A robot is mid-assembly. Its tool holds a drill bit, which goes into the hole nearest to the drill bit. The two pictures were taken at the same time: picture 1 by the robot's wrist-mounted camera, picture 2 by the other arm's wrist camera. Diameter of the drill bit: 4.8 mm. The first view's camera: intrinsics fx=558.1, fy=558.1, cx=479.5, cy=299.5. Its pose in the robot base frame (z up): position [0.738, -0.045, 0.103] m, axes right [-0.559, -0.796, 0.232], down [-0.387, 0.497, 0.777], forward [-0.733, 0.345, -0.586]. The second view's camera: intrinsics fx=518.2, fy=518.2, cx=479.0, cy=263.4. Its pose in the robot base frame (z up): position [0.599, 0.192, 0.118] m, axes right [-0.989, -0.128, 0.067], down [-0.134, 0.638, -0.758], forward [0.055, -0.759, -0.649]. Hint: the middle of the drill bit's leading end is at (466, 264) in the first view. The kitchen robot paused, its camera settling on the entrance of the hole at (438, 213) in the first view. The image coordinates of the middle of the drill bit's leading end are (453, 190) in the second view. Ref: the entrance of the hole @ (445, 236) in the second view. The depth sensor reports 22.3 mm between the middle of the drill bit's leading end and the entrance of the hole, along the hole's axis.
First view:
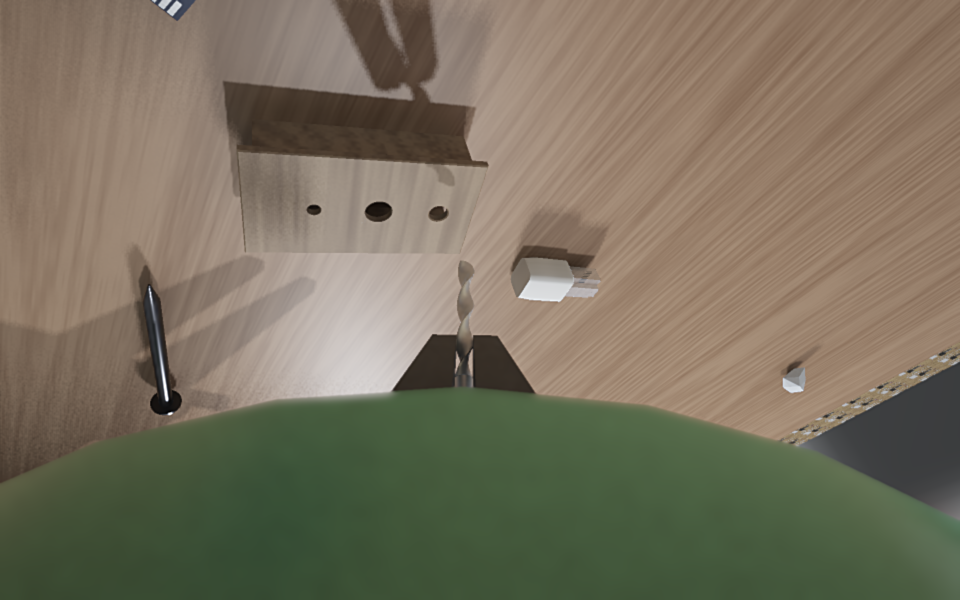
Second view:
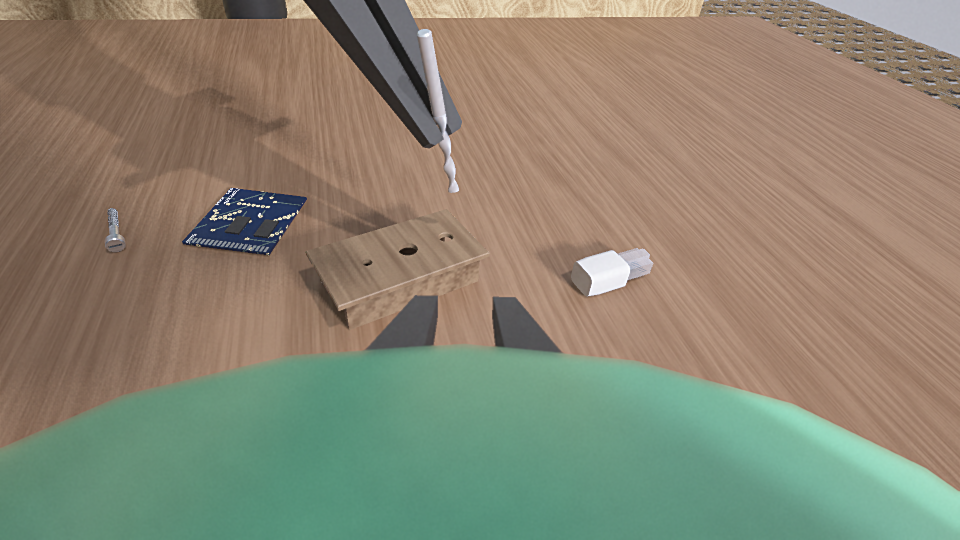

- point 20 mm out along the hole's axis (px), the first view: (451, 261)
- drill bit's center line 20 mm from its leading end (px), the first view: (465, 320)
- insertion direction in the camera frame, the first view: [-0.23, -0.78, 0.59]
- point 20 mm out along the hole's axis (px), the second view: (447, 199)
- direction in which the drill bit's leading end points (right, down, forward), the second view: [0.10, 0.64, 0.76]
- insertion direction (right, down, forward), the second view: [-0.07, 0.76, 0.65]
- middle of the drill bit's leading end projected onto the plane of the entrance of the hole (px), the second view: (451, 233)
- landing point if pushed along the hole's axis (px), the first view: (450, 211)

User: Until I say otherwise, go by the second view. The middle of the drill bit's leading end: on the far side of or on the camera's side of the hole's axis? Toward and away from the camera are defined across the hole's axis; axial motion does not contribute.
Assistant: far side

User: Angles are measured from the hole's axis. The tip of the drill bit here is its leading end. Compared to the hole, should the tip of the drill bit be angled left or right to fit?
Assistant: Left.

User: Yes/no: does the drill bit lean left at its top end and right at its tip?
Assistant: yes

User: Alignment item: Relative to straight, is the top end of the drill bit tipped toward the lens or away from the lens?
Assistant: The top end is tipped 9° toward the lens.

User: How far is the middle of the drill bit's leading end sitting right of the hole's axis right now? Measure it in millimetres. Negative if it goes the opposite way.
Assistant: 3

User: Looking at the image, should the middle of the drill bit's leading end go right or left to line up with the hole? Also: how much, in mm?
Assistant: 3 mm left
